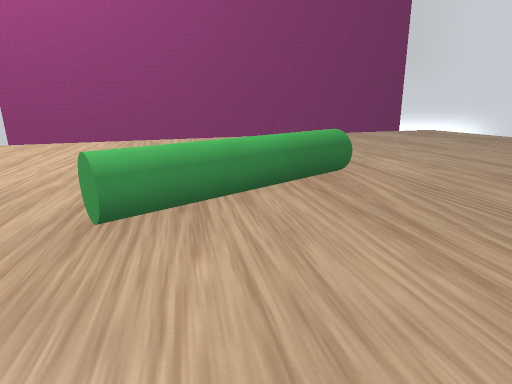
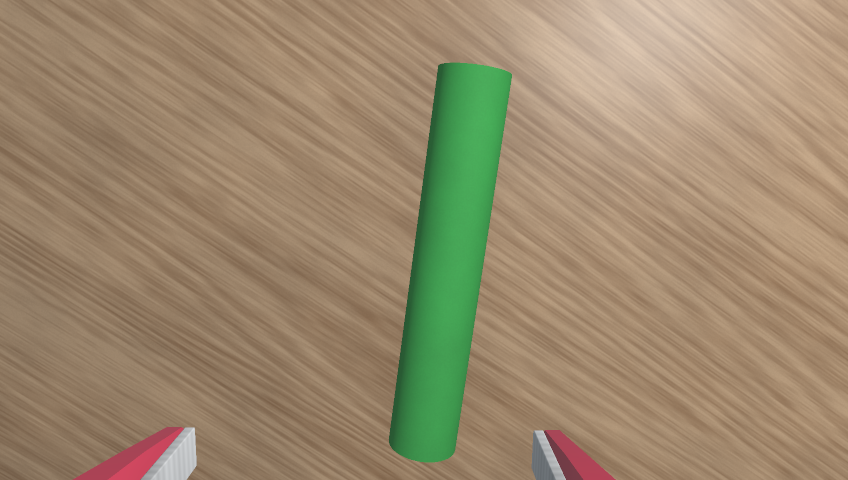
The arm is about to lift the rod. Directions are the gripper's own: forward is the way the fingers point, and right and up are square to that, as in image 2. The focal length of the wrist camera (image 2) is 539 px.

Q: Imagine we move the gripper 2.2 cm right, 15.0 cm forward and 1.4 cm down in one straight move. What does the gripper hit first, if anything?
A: Nothing

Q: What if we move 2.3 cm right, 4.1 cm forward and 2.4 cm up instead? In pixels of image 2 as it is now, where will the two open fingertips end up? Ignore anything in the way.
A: (334, 290) and (585, 294)

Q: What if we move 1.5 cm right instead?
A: (268, 446) and (602, 449)

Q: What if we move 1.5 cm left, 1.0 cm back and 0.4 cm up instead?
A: (98, 452) and (468, 455)

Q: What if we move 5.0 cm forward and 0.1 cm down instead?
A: (263, 361) and (497, 364)
